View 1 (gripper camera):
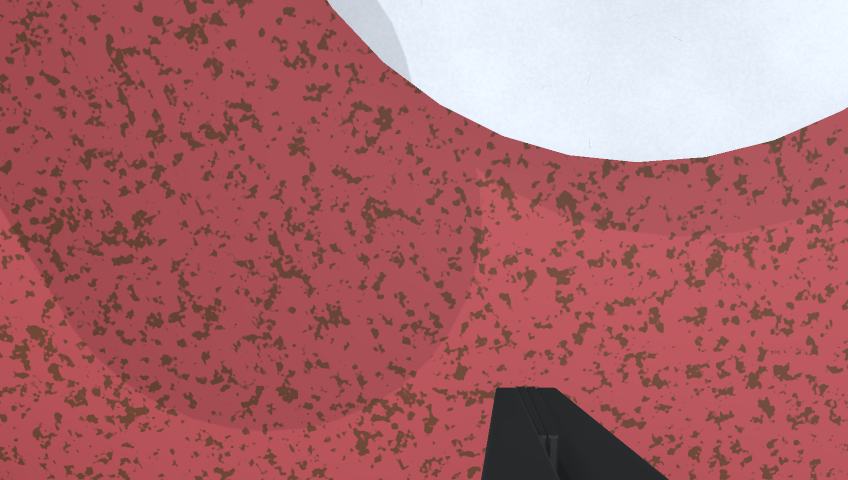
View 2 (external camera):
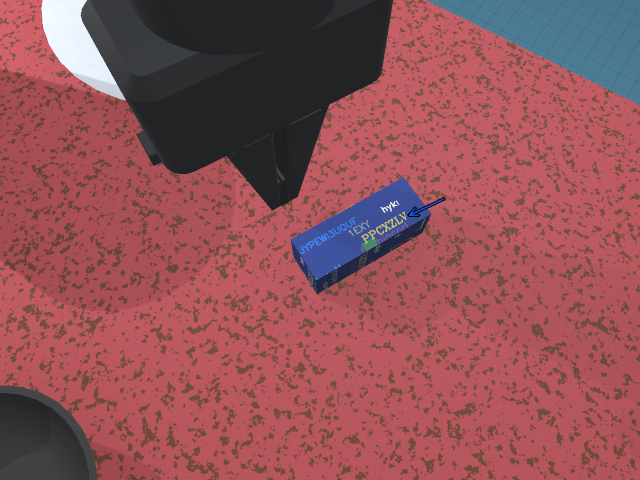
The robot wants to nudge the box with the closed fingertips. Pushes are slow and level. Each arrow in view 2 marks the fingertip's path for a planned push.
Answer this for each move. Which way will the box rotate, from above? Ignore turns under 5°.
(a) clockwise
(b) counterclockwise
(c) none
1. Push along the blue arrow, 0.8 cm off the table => c
